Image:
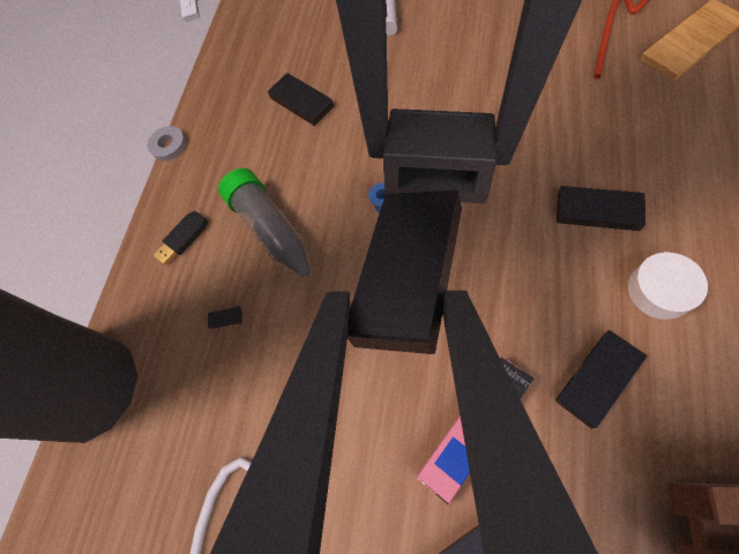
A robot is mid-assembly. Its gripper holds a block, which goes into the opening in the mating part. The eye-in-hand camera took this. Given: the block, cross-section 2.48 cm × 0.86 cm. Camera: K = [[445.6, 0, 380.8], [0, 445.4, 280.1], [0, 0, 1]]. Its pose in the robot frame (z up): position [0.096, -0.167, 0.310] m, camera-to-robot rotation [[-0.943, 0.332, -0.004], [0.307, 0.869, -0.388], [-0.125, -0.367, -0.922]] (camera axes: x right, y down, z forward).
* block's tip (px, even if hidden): (423, 199)
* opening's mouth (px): (437, 180)
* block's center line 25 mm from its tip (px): (409, 259)
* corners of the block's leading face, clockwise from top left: (388, 193), (456, 190), (459, 205), (394, 207)
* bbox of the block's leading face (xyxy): [388, 190, 459, 207]
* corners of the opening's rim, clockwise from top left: (398, 166), (478, 171), (473, 193), (398, 189)

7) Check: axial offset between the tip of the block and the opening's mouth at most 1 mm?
no
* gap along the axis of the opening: 11 mm
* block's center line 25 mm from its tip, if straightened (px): (418, 260)
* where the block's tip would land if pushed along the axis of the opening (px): (425, 176)
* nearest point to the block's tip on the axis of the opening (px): (435, 203)

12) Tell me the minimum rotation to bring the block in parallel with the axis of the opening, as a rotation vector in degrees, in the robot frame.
[-1, -1, 7]

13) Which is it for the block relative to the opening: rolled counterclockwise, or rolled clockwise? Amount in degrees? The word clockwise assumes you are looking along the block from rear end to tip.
16 degrees counterclockwise

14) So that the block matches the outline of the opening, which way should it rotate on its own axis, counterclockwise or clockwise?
clockwise

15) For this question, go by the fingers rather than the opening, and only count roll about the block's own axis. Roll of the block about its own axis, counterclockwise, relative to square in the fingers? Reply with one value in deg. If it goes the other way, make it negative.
16

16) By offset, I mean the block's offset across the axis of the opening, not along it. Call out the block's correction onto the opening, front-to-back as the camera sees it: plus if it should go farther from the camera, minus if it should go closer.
+2 mm

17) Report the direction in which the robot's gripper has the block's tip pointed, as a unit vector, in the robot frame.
[-0.49, -0.85, -0.19]

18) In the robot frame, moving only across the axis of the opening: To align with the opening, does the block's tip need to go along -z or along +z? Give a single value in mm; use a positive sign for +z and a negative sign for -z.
-2

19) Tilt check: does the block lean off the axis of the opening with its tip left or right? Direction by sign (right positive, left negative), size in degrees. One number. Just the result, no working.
7

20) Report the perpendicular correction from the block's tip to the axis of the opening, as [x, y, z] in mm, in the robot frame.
[-3.5, 1.9, -2.0]

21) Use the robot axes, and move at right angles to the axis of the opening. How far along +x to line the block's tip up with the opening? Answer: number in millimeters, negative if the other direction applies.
-3
